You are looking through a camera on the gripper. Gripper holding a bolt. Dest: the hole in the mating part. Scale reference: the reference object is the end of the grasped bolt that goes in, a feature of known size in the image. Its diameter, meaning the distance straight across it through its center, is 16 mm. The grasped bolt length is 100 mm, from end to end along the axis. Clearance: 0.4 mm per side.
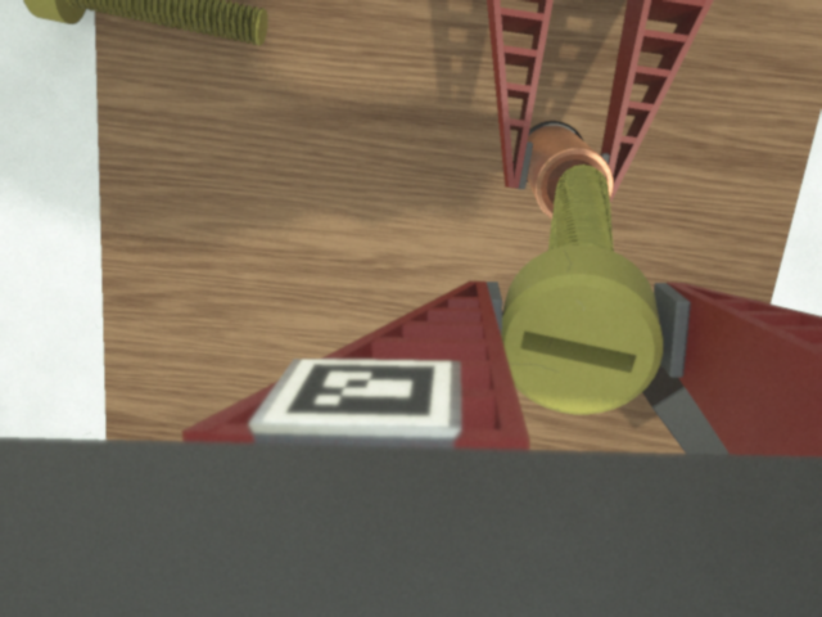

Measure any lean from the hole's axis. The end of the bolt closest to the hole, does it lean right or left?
It leans right.

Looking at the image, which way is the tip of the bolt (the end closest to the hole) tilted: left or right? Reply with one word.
right

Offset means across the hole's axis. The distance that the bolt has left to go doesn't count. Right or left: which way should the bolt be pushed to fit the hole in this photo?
It should be pushed to the left.

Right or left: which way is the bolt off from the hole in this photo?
It's off to the right.

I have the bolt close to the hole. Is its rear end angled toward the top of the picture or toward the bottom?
Bottom
